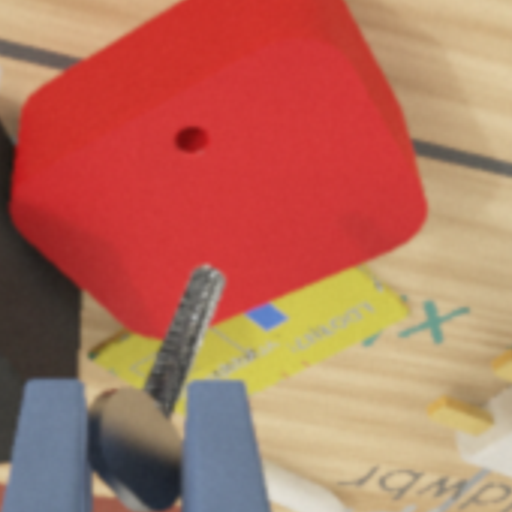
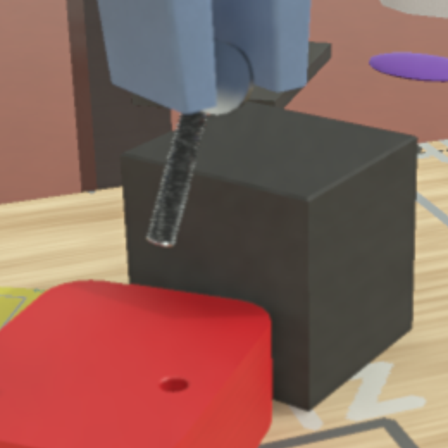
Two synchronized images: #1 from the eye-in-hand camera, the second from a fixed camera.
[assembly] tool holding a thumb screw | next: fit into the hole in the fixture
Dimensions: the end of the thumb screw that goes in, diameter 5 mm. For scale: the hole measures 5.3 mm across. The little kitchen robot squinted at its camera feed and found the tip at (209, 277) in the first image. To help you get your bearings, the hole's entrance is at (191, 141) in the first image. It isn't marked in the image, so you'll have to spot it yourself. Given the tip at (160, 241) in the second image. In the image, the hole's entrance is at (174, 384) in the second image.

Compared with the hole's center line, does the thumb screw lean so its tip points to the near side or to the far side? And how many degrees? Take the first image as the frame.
far side, 3 degrees
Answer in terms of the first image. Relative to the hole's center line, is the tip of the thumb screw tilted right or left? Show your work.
Tip at (209, 277)
30 mm back along its center line: (136, 451)
If it were straight, that would be at (221, 464)
The difference has a component of 83.8 px left
At about 8.32 px/mm, that's 83.8 / 8.32 = 10.1 mm
Its tail end leans asin(10.1 / 30) = 20° that way, so its tip points right
Answer: right
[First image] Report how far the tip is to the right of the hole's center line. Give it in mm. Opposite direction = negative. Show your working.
Tip at (209, 277), hole at (191, 141)
Gap along the axis ≈ 28.7 mm
Pushed straight in, it lands at (200, 141)
Its miss has a component of 8.1 px right
Scale that way ≈ 6.41 px/mm
Offset = 8.1 / 6.41 = 1.3 mm
Answer: +1.3
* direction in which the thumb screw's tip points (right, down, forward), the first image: [0.33, -0.77, 0.56]
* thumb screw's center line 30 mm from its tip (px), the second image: (204, 73)
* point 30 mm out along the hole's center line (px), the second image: (166, 232)
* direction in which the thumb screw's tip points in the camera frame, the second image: [-0.27, 0.94, 0.19]
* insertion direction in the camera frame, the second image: [0.01, 0.92, 0.39]
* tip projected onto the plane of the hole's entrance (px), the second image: (168, 386)
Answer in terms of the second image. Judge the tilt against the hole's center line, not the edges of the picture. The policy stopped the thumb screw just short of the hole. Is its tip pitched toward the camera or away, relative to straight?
Its tip is pitched toward the camera.
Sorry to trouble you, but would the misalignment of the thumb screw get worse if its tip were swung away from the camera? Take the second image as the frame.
No
